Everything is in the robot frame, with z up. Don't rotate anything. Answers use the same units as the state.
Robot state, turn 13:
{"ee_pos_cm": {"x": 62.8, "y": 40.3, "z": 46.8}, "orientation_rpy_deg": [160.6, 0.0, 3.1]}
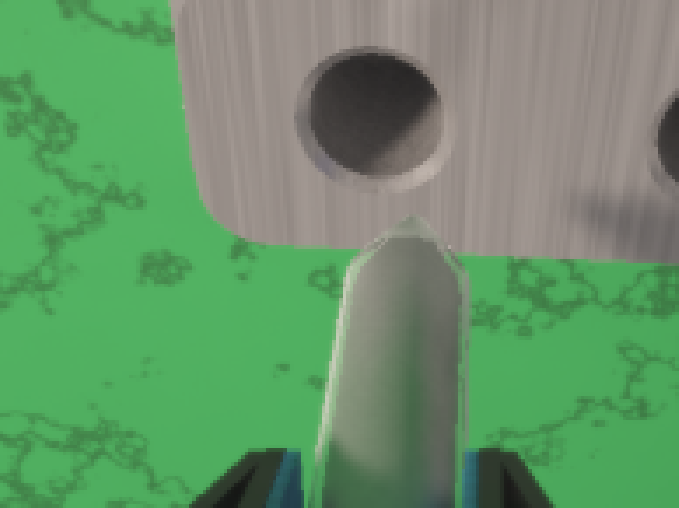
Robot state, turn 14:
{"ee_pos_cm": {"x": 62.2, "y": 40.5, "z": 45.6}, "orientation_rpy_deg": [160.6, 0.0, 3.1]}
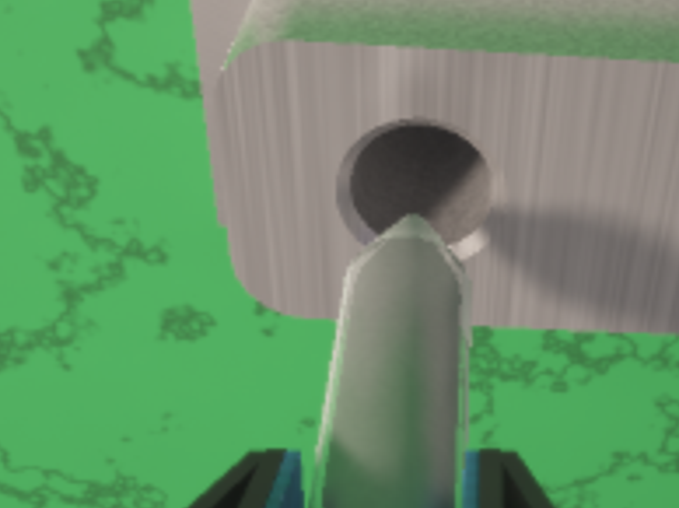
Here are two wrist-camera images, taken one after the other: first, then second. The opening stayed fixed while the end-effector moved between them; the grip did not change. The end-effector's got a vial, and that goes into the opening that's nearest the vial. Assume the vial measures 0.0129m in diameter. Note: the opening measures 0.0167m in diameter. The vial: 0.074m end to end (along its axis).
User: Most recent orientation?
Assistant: [160.6, 0.0, 3.1]

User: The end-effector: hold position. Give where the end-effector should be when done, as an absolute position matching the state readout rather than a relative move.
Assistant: {"x": 62.2, "y": 40.5, "z": 45.6}

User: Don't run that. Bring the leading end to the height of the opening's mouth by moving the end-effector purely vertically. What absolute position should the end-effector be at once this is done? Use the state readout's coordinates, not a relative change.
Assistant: {"x": 62.2, "y": 40.5, "z": 45.0}
